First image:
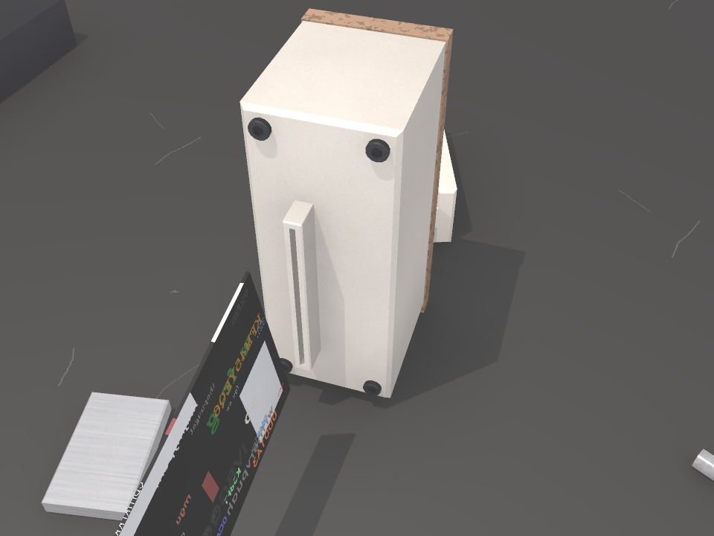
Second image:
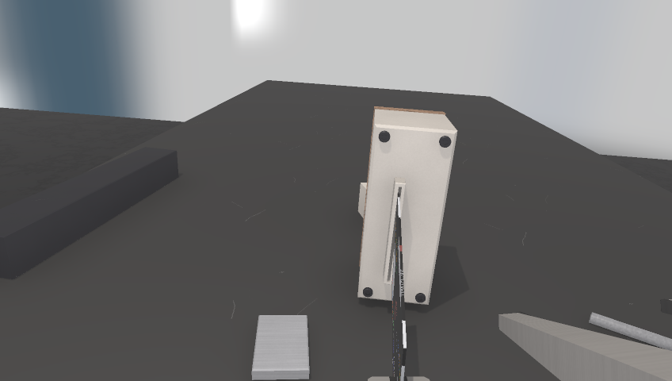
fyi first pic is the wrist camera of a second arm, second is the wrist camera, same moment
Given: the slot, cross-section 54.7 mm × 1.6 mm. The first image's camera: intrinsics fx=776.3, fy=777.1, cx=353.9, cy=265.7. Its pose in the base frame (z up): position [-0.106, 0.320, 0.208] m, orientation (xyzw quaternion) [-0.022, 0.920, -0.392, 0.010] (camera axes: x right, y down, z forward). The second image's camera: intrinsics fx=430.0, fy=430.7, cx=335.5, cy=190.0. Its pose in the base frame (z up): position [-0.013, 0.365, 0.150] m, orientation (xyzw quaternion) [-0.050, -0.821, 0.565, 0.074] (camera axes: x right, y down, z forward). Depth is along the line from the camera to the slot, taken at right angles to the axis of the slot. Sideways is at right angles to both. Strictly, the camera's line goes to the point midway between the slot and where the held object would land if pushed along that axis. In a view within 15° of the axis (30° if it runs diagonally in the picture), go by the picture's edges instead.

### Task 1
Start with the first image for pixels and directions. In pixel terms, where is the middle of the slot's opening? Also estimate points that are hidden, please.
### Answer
(297, 303)
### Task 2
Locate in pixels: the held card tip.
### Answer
(270, 335)
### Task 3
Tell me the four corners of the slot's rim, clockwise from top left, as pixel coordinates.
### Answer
(289, 230), (295, 231), (304, 364), (299, 363)
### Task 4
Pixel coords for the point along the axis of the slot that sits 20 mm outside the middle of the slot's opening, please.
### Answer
(270, 356)
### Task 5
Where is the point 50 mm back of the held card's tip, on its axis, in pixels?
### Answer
(188, 520)
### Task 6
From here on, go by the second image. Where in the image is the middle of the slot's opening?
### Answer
(394, 236)
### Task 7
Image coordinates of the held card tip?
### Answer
(395, 242)
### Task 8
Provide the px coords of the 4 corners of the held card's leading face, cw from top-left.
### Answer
(397, 195), (399, 195), (393, 283), (391, 283)
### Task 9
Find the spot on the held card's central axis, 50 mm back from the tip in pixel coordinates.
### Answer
(397, 321)
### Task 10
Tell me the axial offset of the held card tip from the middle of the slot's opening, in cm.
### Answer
1.7 cm
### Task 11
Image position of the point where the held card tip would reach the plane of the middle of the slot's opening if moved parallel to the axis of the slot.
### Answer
(394, 227)
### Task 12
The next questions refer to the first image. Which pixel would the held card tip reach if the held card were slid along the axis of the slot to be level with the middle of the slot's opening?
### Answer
(294, 289)
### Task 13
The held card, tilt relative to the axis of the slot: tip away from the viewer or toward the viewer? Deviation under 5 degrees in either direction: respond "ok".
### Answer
toward
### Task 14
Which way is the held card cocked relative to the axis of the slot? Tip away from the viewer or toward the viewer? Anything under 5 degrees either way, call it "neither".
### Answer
toward
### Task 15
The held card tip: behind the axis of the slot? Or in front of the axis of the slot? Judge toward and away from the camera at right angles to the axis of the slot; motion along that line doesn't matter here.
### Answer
in front
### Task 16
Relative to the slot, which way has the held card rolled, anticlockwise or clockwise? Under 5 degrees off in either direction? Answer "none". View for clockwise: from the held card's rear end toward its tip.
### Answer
none
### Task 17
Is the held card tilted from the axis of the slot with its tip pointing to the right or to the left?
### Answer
left
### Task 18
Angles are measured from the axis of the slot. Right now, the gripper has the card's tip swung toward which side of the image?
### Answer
Left
